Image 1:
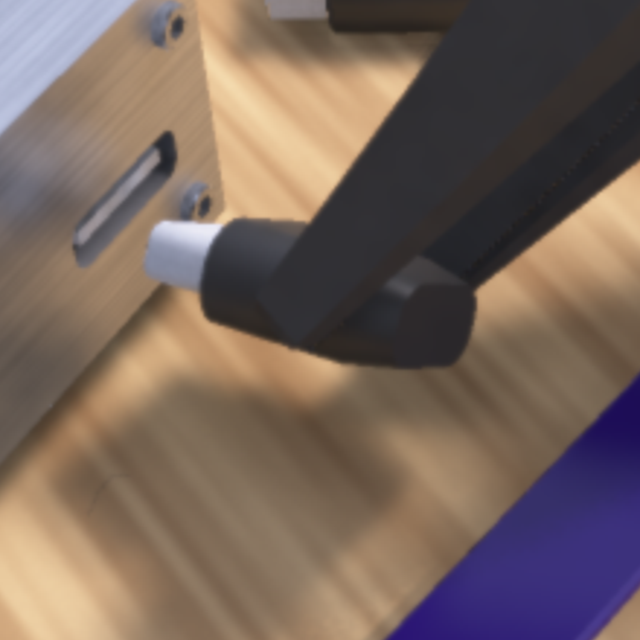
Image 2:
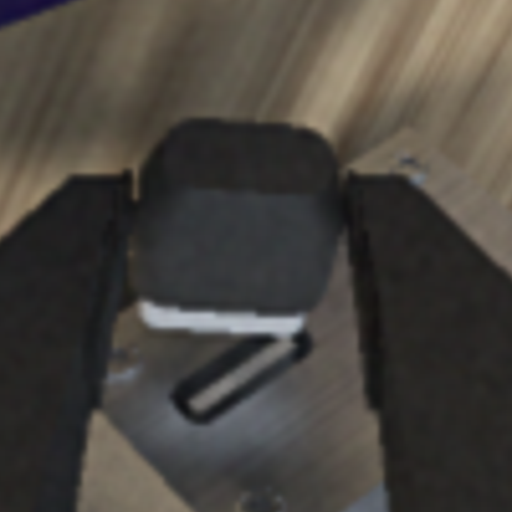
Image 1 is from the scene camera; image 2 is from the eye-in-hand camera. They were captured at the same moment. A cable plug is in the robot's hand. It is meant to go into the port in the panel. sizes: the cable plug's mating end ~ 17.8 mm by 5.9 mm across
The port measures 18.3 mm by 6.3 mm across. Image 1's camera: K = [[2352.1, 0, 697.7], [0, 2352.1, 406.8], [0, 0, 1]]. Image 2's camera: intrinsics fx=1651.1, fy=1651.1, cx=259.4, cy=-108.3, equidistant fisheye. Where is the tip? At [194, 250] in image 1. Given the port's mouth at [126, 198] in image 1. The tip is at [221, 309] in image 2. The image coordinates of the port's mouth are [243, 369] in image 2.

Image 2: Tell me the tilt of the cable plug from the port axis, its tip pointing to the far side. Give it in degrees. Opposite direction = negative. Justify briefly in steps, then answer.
If it were straight, the cable plug would be seen about 35° from end-on
It's seen about 32° from end-on
Its back end leans 35 - 32 = 3° to the near side, so its tip points to the far side
So: 3
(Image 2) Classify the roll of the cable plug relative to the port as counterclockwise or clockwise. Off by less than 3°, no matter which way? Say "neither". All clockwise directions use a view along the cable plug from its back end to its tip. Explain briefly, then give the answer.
Across its tip, its midline runs from [140, 303] to [302, 314]
Matched to the port, that would run from [157, 350] to [282, 268]
So it's rolled about 41° clockwise
So: clockwise
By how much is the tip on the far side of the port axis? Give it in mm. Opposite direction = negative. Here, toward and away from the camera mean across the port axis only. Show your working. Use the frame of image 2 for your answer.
Image 2: tip at [221, 309], port at [243, 369]
Image 1: tip at [194, 250], port at [126, 198]
Let g be the gap along the axis, d the offset away from image 2's camera, and s the offset to the right in image 2
s ≈ -2.8 mm
In image 2 it looks 6.6 mm out along the axis: 0.54 g + 0.84 d + 0.01 s = 6.6
In image 1 it looks 8.1 mm out along the axis: 0.87 g + 0.06 d - 0.48 s = 8.1
Solving: g = 7.6 mm, d = 3.0 mm
So: 3.0
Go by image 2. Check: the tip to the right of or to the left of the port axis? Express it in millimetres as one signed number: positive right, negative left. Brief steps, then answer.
Tip at [221, 309], port at [243, 369]
Gap along the axis ≈ 7.6 mm
Pushed straight in, it lands at [219, 346]
Its miss has a component of 24.5 px left
Scale that way ≈ 8.88 px/mm
Offset = 24.5 / 8.88 = 2.8 mm
So: -2.8
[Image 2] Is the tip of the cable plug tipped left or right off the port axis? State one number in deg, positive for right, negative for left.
-4
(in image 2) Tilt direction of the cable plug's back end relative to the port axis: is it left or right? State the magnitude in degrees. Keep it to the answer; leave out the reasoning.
4° right
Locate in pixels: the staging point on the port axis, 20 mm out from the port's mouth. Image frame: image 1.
[296, 260]
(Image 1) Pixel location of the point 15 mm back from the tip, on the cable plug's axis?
[319, 289]
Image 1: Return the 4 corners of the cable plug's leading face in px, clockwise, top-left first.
[151, 220], [247, 225], [234, 279], [138, 278]
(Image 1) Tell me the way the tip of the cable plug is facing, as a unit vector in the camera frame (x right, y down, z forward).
[-0.90, -0.28, 0.32]
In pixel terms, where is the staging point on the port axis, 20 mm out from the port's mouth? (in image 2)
[249, 266]
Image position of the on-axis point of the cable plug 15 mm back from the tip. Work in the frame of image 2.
[235, 233]
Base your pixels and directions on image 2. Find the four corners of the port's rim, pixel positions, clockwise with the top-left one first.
[161, 394], [285, 310], [322, 345], [198, 432]
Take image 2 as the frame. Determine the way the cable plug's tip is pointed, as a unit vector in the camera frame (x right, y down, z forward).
[-0.11, 0.71, 0.69]
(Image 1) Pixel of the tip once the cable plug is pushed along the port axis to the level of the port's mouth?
[131, 227]
